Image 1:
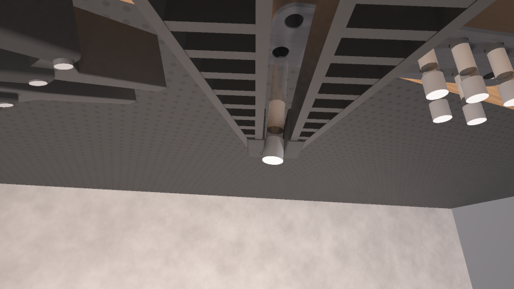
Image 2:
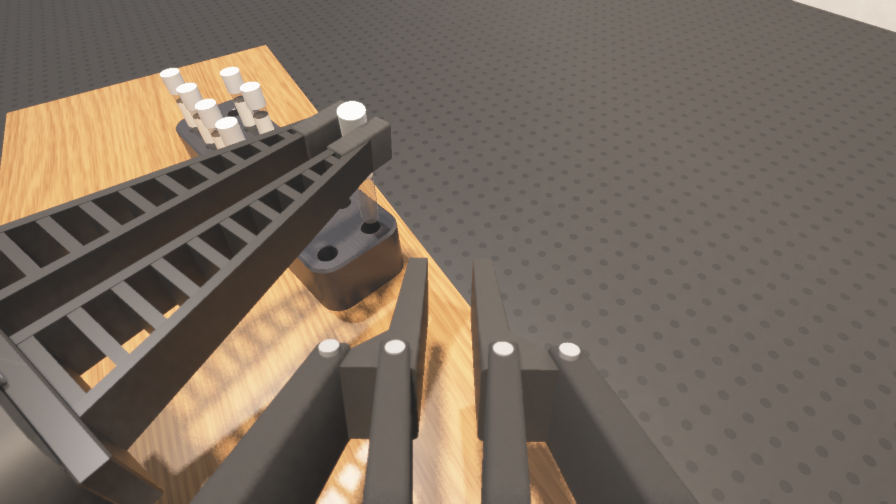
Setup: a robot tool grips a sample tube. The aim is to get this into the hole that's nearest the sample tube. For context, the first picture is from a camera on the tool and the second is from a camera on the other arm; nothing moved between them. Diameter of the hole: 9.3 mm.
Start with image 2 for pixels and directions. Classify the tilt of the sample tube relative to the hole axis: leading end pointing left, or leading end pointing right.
Left

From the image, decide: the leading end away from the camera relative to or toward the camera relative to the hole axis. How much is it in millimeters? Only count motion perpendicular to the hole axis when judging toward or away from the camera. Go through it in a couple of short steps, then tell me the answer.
Image 2: leading end at (371,220), hole at (370,226)
Image 1: leading end at (281,58), hole at (280,52)
Let g be the gap along the axis, d the offset away from image 2's camera, and s the offset to the right in image 2
s ≈ 1.0 mm
In image 2 it looks 2.8 mm out along the axis: 0.72 g + 0.69 d = 2.8
In image 1 it looks 0.0 mm across the axis (right is positive): 0.69 d - 0.72 s = 0.0
Solving: g = 2.9 mm, d = 1.0 mm
So: Away, 1.0 mm

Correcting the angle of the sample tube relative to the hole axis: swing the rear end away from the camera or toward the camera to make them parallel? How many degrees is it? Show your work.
If it were straight, the sample tube would be seen about 47° from end-on
It's seen about 39° from end-on
Its rear end leans 47 - 39 = 8° toward the camera, so its leading end points away from the camera
So: Away, 8 degrees
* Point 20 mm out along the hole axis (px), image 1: (283,82)
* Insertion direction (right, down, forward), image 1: [-0.03, -0.93, 0.37]
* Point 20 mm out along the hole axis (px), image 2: (362,194)
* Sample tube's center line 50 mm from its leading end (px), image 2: (356,139)
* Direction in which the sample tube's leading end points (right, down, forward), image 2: [-0.03, 0.56, 0.83]
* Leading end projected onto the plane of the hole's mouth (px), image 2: (372,224)
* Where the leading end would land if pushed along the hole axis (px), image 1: (280,54)
